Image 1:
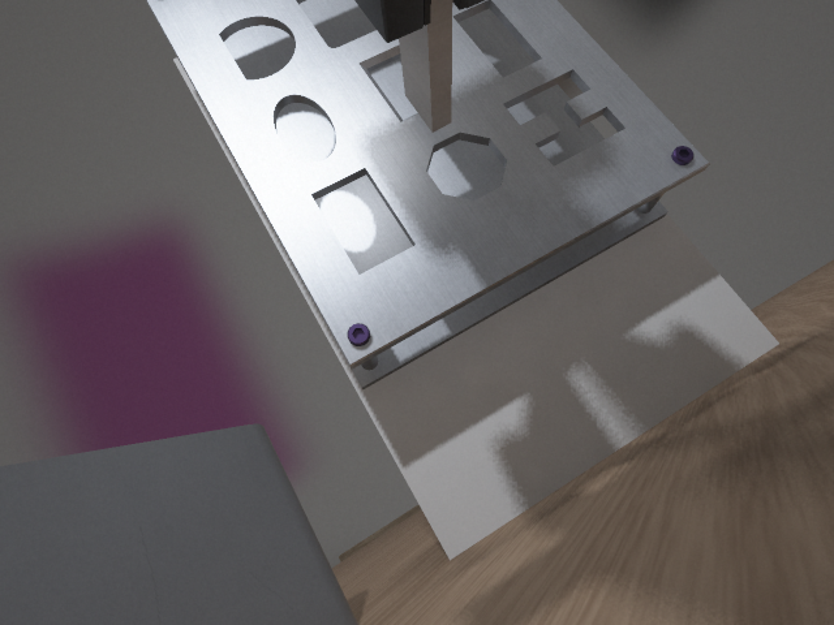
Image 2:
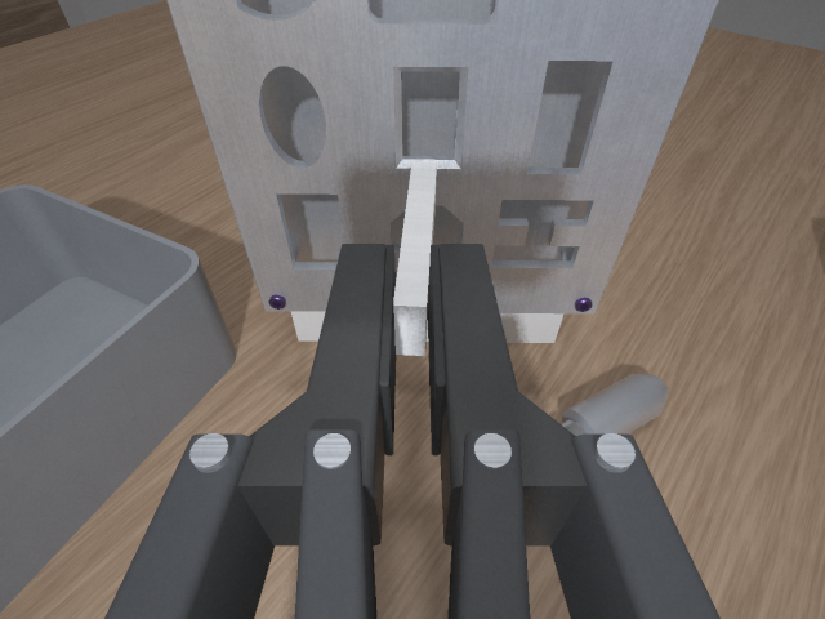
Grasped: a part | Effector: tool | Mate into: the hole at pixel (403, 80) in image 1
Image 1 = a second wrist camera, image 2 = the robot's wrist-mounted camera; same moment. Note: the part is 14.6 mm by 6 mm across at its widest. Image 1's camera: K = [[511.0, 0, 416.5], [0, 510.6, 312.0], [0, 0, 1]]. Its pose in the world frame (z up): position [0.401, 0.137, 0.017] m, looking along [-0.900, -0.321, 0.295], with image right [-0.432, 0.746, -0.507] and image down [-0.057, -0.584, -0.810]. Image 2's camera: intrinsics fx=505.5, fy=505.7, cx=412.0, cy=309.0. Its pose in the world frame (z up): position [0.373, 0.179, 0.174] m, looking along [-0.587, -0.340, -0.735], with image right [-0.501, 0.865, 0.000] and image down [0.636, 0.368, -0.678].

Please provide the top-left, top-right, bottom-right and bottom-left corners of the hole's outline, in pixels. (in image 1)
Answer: (366,64), (404,46), (442,96), (403,116)
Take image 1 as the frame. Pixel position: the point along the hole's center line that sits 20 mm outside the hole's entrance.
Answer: (401,19)
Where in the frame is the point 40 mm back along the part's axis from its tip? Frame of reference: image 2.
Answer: (412,302)
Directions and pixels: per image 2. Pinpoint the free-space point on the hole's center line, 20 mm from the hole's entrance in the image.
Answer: (430,168)
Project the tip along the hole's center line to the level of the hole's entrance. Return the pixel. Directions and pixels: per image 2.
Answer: (424,178)
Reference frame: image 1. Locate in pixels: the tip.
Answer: (428,109)
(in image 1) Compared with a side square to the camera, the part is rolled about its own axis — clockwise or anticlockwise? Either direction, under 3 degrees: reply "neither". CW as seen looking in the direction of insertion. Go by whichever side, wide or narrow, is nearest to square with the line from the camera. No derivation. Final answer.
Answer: Anticlockwise
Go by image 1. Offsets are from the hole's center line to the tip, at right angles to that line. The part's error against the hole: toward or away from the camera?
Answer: Toward
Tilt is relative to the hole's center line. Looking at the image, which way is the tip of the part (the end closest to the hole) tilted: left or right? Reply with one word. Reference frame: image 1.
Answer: right
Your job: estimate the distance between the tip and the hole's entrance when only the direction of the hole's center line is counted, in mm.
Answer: 4 mm
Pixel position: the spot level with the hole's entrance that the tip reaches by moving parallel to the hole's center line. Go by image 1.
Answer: (427,118)
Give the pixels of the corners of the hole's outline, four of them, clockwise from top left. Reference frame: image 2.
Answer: (400,74), (460,74), (454,163), (402,162)
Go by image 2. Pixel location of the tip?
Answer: (424,186)
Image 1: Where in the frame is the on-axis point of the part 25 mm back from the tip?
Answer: (423,33)
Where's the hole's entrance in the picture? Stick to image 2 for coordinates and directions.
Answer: (429,121)
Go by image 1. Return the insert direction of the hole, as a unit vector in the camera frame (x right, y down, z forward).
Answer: [0.01, 0.34, 0.94]
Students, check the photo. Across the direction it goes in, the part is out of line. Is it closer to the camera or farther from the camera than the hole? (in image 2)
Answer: Farther
